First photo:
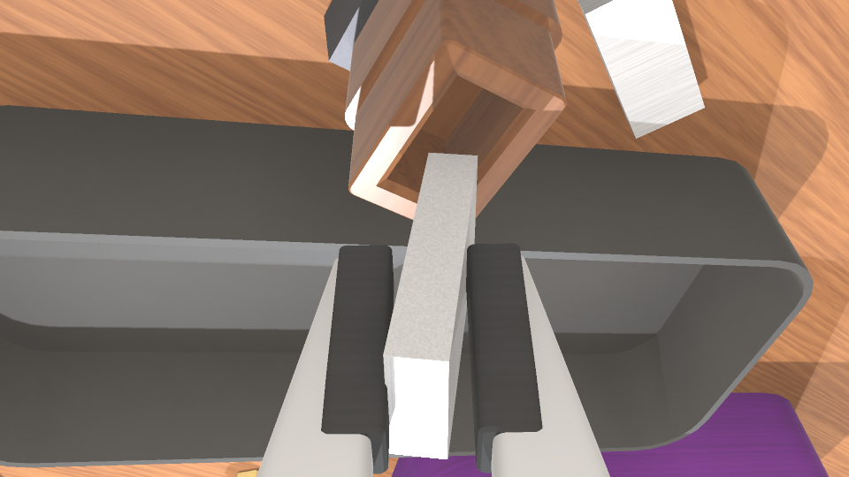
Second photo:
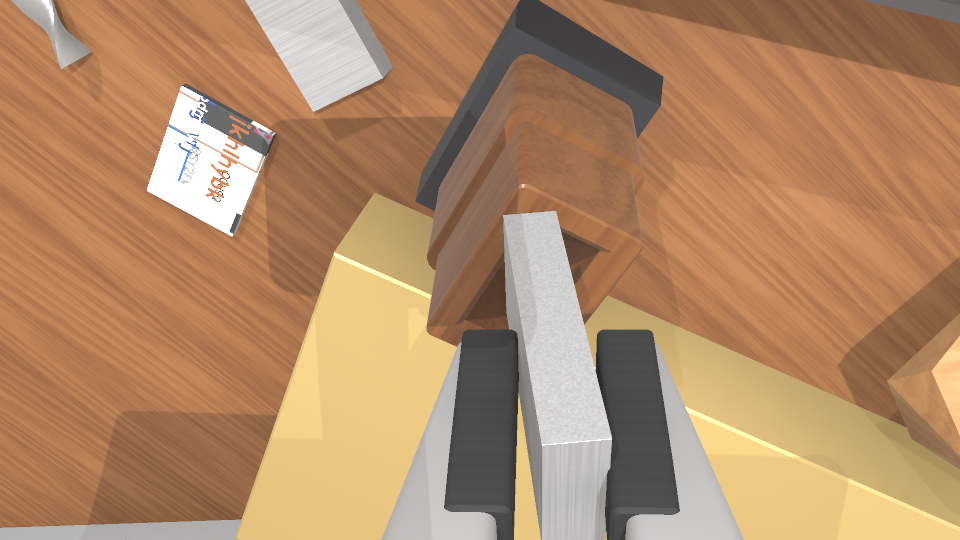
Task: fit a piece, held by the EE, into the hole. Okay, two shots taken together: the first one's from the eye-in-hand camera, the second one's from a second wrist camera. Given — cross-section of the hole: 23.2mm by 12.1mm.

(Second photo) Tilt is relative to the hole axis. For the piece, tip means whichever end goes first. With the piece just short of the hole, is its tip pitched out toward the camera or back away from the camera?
Out toward the camera
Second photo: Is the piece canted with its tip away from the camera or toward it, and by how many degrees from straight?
Tip toward the camera, 4°
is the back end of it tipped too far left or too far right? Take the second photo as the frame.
right
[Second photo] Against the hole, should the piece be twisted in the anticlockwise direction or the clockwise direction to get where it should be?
clockwise
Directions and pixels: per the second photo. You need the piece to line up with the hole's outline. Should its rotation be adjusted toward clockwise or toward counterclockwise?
It should be adjusted toward clockwise.
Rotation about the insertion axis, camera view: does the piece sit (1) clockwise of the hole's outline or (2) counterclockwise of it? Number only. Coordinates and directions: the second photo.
2
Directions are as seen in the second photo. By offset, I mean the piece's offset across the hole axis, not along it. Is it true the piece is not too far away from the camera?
Yes
